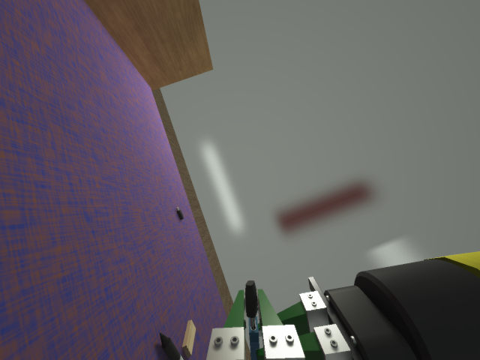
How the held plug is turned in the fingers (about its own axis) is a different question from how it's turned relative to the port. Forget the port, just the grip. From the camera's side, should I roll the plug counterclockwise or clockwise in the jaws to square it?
counterclockwise

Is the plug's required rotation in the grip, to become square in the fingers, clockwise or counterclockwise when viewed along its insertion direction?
Counterclockwise

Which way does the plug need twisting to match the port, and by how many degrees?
Counterclockwise, 15°

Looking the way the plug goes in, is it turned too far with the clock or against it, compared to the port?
With it

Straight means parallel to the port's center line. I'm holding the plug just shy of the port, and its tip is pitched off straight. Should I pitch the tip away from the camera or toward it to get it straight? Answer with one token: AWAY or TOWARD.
AWAY

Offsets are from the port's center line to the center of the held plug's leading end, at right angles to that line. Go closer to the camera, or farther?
Farther.

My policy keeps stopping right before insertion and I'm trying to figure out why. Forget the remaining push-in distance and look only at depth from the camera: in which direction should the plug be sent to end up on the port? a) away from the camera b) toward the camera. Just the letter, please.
a

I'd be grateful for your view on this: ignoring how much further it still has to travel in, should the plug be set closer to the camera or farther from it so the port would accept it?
farther
